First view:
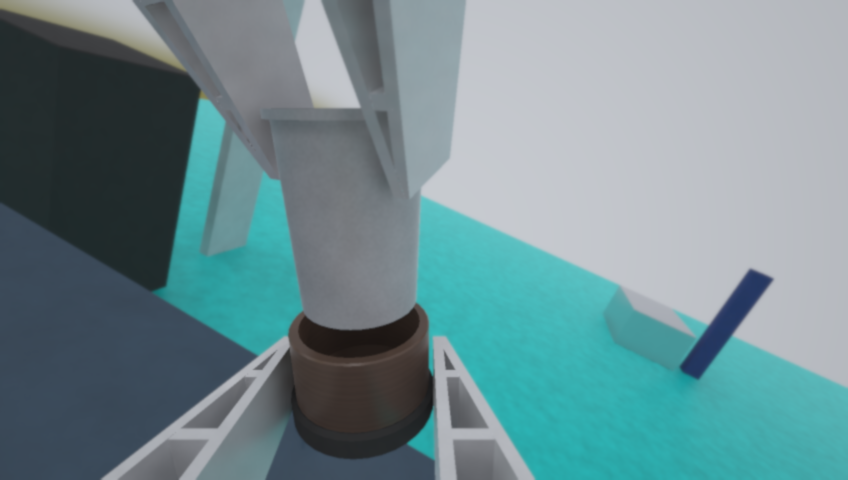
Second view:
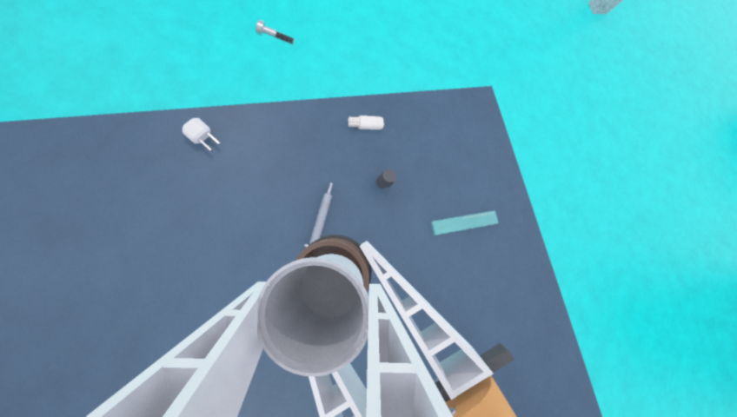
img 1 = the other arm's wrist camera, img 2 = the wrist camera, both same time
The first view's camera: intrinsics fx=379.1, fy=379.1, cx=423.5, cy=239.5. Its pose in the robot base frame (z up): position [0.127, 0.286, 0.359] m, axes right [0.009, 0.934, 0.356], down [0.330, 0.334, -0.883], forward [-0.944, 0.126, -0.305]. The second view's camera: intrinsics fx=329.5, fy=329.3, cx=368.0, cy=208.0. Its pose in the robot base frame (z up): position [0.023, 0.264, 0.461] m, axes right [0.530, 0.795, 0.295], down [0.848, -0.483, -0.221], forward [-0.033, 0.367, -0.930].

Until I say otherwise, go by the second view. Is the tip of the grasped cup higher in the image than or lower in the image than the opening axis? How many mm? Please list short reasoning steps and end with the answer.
Tip at (331, 286), opening at (329, 279)
Gap along the axis ≈ 7.9 mm
Pushed straight in, it lands at (333, 282)
Its miss has a component of 3.2 px toward the bottom of the picture
Scale that way ≈ 2.12 px/mm
Offset = 3.2 / 2.12 = 1.5 mm
Final answer: lower, 1.5 mm
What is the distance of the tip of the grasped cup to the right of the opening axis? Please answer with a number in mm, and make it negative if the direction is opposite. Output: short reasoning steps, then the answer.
Tip at (331, 286), opening at (329, 279)
Gap along the axis ≈ 7.9 mm
Pushed straight in, it lands at (333, 282)
Its miss has a component of 4.1 px right
Scale that way ≈ 2.1 px/mm
Offset = 4.1 / 2.1 = 2.0 mm
Final answer: +2.0
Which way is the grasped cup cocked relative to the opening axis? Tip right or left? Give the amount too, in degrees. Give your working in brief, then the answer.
Tip at (331, 286)
30 mm back along its center line: (321, 303)
If it were straight, that would be at (321, 303)
The difference has a component of 0.0 px right
At about 2.78 px/mm, that's 0.0 / 2.78 = 0.0 mm
Its rear end leans asin(0.0 / 30) = 0° that way
Final answer: 0 degrees
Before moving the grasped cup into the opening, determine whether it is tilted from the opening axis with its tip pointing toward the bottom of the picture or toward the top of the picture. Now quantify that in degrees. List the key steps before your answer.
Tip at (331, 286)
30 mm back along its center line: (321, 303)
If it were straight, that would be at (321, 303)
The difference has a component of 0.0 px toward the bottom of the picture
At about 2.81 px/mm, that's 0.0 / 2.81 = 0.0 mm
Its rear end leans asin(0.0 / 30) = 0° that way
Final answer: 0 degrees
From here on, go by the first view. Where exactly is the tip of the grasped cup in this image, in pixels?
(360, 298)
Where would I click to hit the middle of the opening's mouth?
(360, 320)
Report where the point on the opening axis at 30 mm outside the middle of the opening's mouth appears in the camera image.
(353, 214)
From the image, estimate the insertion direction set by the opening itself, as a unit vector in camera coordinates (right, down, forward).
[0.00, 0.94, 0.33]
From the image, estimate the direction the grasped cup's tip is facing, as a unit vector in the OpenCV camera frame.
[0.00, 0.94, 0.33]
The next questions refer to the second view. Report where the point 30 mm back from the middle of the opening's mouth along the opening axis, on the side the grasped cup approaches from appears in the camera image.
(319, 294)
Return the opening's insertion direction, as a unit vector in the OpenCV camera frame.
[0.01, 0.03, 1.00]
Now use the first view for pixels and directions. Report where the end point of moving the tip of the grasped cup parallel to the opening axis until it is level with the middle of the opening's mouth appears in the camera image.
(362, 325)
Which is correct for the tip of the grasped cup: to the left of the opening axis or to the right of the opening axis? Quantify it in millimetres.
right, 0.4 mm
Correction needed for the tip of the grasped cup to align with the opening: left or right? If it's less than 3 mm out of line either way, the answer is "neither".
neither
